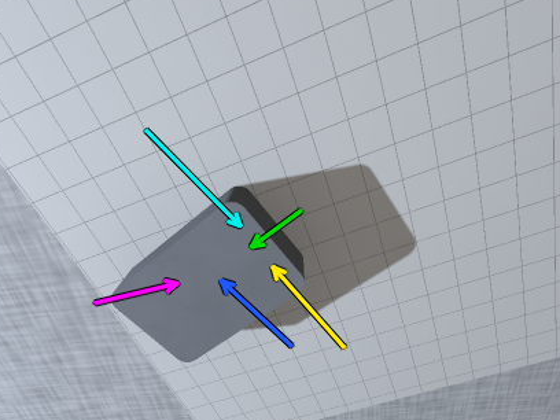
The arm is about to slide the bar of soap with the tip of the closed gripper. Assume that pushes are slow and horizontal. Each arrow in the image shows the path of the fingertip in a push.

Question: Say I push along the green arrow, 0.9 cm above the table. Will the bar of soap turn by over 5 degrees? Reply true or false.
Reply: false
